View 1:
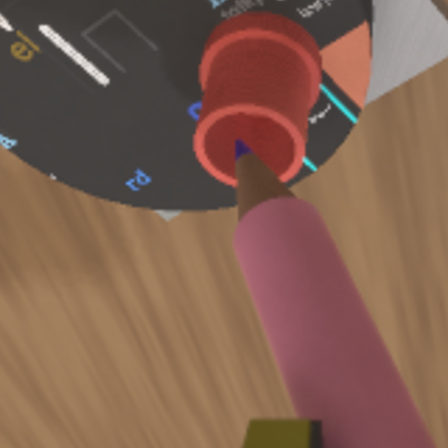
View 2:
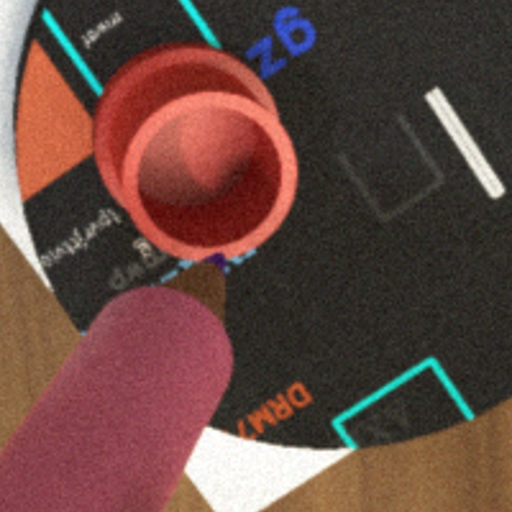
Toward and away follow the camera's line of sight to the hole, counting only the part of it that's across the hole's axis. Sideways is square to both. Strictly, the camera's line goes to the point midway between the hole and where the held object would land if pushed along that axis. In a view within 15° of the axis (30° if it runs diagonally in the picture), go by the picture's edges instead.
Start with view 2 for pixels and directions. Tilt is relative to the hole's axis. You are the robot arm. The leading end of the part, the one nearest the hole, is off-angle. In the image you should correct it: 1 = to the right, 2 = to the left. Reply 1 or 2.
2
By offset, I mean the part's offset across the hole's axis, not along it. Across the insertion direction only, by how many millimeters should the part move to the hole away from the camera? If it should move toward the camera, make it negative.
-7.7 mm
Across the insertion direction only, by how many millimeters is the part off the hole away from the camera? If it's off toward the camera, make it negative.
+7.7 mm
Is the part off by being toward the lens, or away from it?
Away from the lens, 7.7 mm.
